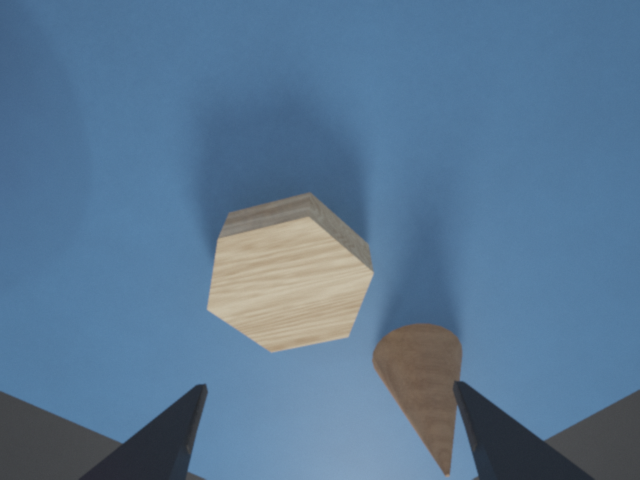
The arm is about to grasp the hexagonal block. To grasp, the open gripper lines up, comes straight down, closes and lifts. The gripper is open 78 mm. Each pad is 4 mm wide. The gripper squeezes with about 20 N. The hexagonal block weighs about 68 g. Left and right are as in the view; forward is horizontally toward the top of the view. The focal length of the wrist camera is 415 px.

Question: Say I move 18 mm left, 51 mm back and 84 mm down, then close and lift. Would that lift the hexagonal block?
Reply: No.
